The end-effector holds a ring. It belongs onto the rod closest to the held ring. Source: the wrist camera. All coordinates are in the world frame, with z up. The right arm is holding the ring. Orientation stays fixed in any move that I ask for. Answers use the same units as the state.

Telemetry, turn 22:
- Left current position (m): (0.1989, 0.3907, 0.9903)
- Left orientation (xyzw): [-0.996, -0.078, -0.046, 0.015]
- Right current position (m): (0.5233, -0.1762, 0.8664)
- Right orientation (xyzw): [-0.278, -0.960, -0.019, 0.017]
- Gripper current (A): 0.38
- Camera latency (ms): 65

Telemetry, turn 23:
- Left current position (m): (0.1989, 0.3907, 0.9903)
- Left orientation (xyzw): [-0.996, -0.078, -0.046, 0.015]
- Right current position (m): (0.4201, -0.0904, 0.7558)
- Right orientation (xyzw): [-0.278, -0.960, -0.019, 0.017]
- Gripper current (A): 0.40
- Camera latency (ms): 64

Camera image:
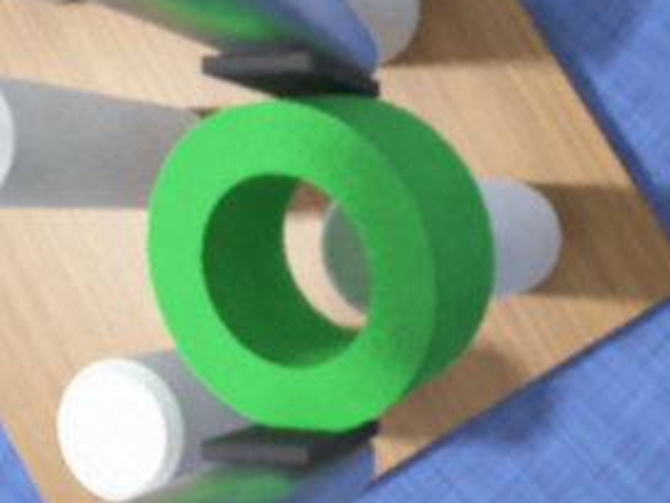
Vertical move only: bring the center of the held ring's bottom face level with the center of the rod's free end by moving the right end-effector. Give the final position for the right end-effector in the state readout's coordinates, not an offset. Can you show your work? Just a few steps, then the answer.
Now at (0.4201, -0.0904, 0.7558)
Move by (0.0000, 0.0000, -0.0083)
x: 0.4201 + 0.0000 = 0.4201
y: -0.0904 + 0.0000 = -0.0904
z: 0.7558 - 0.0083 = 0.7475
=> (0.4201, -0.0904, 0.7475)
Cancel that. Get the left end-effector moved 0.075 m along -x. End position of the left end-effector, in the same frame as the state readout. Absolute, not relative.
(0.1239, 0.3907, 0.9903)
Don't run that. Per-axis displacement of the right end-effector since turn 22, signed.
(-0.1032, 0.0858, -0.1106)
